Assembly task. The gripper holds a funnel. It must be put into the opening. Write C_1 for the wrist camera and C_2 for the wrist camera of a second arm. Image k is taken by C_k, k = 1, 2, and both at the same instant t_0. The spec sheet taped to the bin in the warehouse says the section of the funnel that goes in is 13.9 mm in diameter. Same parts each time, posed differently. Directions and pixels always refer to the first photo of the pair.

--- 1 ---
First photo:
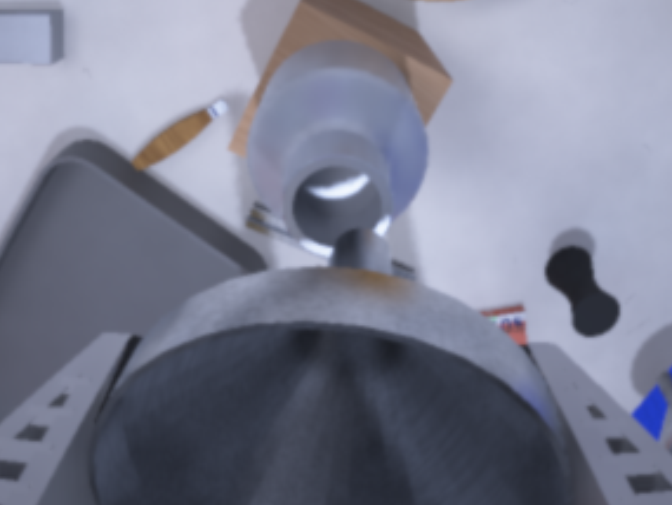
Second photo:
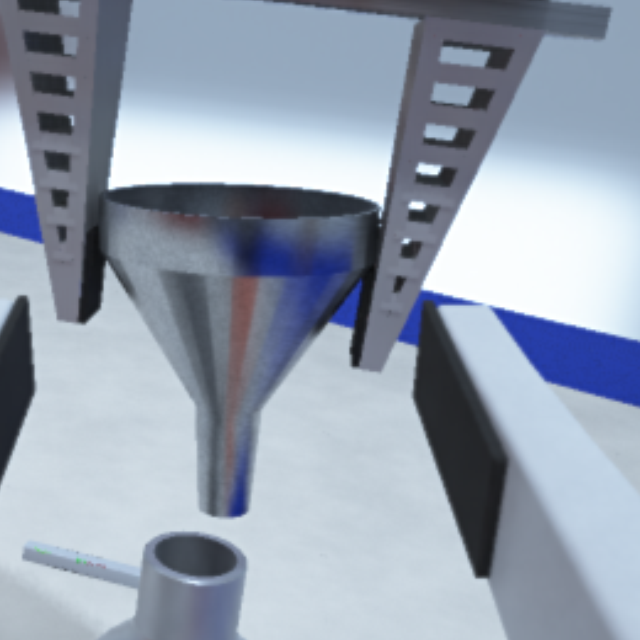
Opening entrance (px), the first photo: (337, 208)
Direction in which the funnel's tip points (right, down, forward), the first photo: [0.09, -0.48, 0.88]

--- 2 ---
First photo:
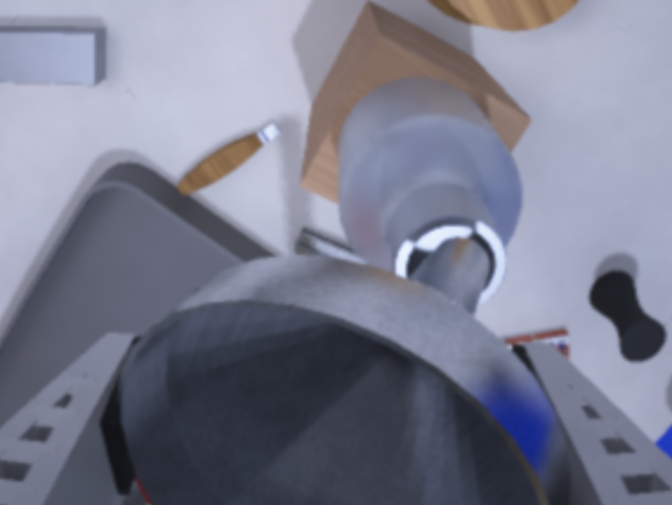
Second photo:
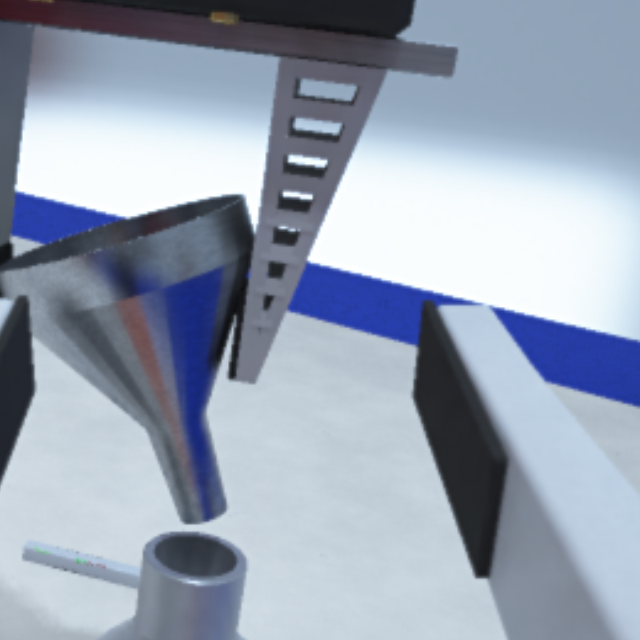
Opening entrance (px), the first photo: (451, 267)
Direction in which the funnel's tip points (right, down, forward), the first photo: [0.39, -0.43, 0.81]
